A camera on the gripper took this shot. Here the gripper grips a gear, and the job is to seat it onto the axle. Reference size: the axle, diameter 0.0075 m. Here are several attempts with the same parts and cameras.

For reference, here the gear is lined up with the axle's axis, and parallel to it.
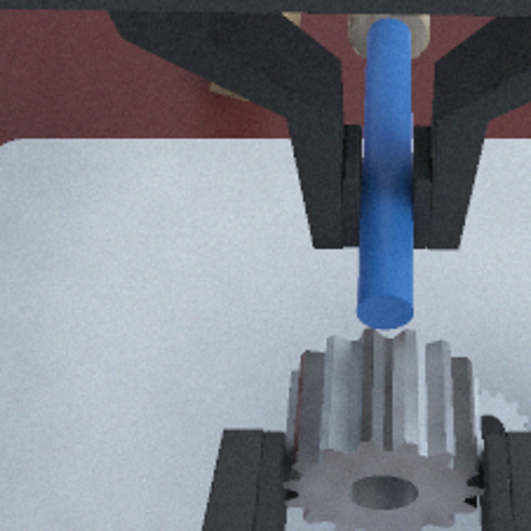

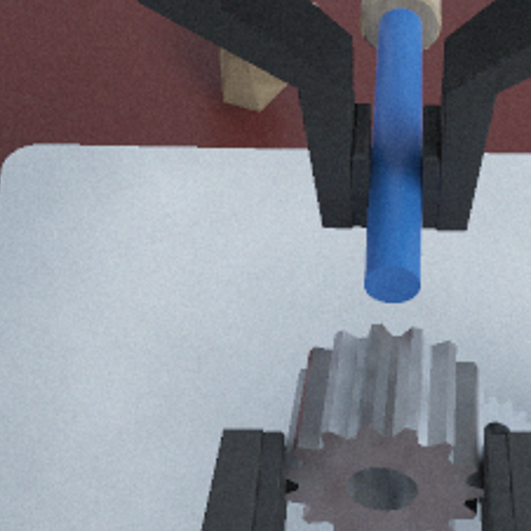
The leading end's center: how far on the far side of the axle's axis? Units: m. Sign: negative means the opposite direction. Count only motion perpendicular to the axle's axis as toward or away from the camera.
0.003
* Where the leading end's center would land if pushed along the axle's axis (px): (393, 302)

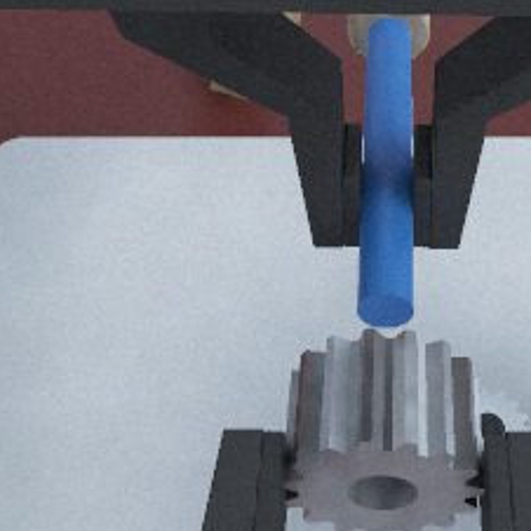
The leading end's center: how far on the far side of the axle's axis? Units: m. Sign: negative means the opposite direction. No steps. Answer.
0.000
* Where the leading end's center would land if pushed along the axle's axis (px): (385, 310)

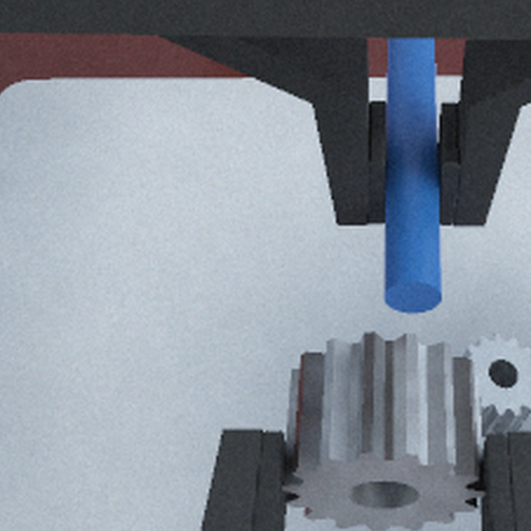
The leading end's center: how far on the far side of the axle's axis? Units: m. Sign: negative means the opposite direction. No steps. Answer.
0.001
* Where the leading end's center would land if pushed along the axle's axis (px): (385, 302)

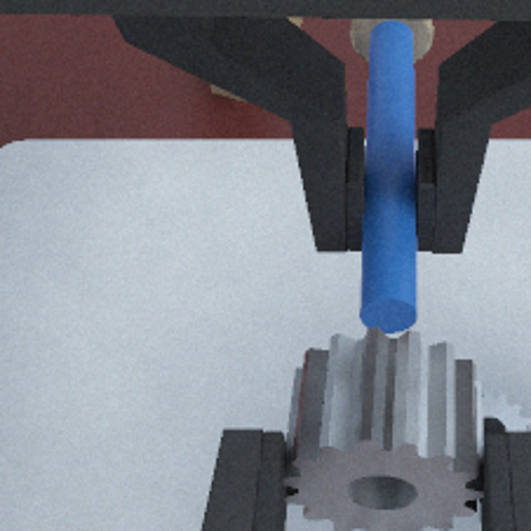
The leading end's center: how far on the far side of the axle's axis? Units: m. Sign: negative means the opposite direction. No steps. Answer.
0.000
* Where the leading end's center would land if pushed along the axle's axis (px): (388, 316)
